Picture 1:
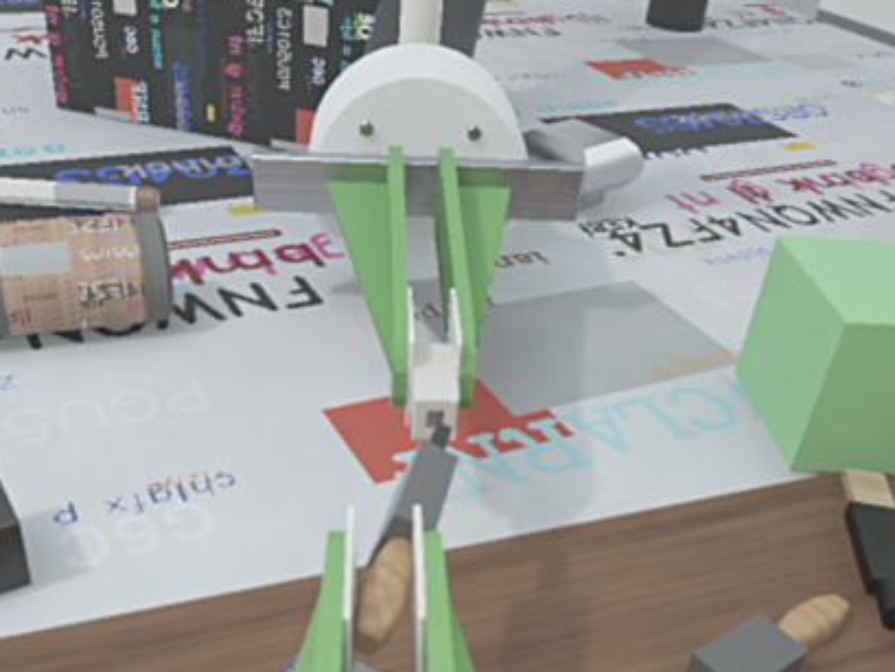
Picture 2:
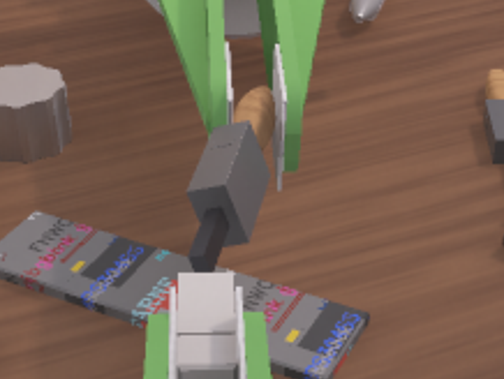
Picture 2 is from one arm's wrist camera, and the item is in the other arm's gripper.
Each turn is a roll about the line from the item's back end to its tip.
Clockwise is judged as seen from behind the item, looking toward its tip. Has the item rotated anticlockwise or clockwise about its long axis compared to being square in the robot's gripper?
Clockwise

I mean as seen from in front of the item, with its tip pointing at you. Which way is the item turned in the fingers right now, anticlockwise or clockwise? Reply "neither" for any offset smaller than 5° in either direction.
Anticlockwise

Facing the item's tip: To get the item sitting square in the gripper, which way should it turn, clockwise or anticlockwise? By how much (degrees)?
Clockwise, 22°
